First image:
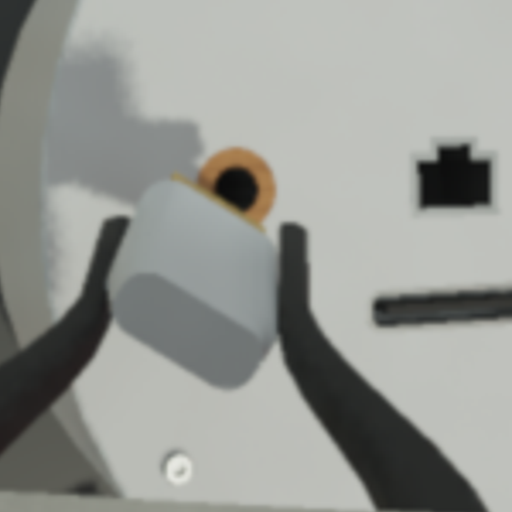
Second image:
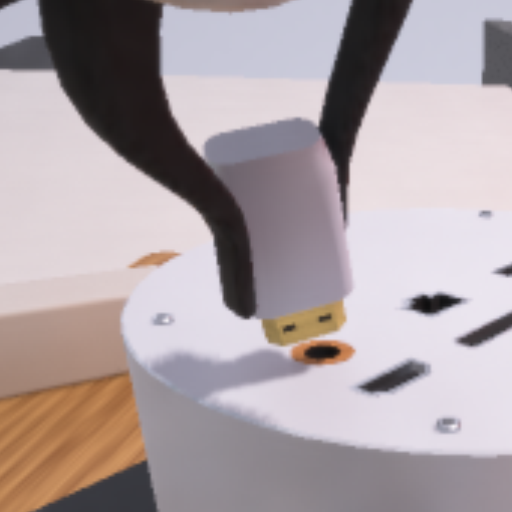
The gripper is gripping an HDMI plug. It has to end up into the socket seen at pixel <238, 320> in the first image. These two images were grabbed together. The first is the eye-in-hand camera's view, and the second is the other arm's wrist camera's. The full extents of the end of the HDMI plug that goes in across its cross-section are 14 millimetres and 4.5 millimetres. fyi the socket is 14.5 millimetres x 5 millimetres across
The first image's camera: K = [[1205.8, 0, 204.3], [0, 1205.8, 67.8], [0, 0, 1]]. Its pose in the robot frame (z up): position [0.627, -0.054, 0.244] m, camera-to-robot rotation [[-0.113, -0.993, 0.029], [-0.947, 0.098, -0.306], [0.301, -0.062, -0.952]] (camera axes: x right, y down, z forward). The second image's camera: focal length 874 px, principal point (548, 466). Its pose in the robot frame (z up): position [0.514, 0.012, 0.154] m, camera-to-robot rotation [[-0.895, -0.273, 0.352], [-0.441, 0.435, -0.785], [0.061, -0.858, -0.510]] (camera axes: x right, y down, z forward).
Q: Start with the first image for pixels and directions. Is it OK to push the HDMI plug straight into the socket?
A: Not yet. Swing the HDMI plug's tail end 20.0° up in the image and 16.3° away from the camera, pivoting on its tip. Turn it 31.1° counterclockwise, as seen from its tail end. Shift the HDMI plug 12.5 mm down in the image and 10.1 mm away from the camera. Then push it straight in.
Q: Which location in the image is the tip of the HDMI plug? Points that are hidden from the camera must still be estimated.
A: (211, 212)
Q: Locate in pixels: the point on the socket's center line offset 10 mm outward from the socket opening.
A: (263, 331)
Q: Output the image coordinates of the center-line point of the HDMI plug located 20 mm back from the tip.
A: (200, 266)
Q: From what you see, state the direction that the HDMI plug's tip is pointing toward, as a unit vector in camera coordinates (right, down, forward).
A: [0.07, -0.18, 0.98]
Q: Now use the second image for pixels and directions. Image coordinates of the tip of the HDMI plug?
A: (307, 331)
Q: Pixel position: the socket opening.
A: (395, 378)
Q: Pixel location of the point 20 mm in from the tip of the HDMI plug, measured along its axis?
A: (286, 244)
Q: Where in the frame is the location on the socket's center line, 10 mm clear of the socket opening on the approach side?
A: (394, 324)
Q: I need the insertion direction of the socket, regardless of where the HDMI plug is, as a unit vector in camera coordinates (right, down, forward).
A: [-0.06, 0.86, 0.51]
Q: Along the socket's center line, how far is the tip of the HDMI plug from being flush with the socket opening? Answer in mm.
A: 6.6 mm
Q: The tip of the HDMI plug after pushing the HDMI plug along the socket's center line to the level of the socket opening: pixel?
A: (310, 365)
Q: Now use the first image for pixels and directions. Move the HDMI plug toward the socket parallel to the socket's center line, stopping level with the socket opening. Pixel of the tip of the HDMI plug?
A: (196, 210)
